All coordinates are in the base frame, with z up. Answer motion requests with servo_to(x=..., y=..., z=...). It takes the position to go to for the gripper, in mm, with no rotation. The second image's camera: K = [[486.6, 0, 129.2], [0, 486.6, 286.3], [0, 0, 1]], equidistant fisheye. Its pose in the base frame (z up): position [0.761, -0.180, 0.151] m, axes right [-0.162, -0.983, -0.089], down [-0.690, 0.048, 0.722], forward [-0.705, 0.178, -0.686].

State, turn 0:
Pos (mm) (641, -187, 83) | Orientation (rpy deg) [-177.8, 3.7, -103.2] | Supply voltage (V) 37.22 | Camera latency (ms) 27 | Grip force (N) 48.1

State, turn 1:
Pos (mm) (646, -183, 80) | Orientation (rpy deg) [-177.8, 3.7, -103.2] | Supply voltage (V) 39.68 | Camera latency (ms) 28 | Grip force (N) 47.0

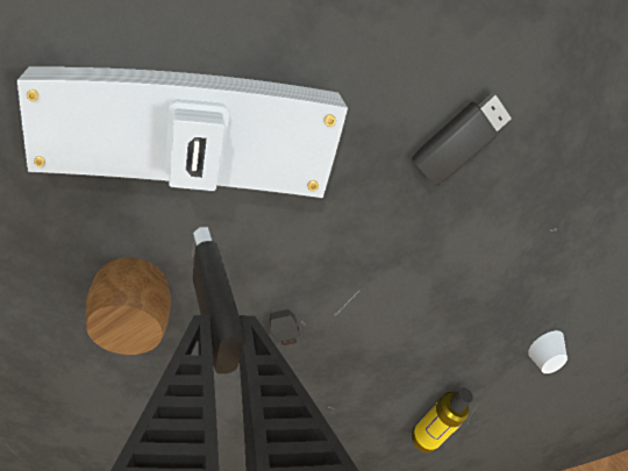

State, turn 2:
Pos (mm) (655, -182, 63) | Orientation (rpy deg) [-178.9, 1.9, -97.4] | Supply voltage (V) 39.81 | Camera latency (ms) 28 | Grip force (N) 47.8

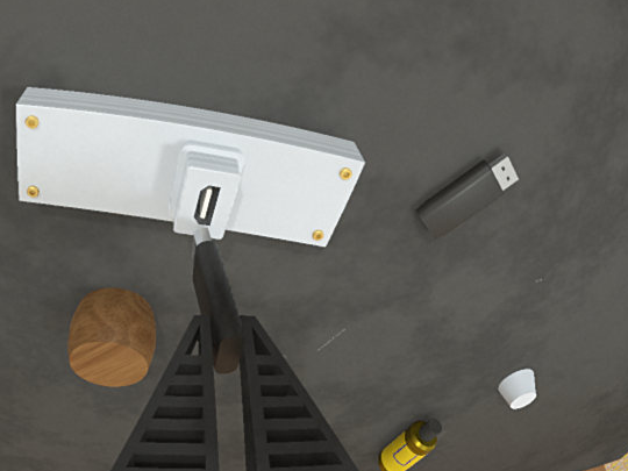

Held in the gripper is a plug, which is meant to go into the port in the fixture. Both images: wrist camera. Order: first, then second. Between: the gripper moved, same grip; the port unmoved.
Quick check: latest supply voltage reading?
39.81 V

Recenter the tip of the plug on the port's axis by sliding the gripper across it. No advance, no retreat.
servo_to(x=669, y=-185, z=63)

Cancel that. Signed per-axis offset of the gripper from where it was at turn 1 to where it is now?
(9, 1, -17)
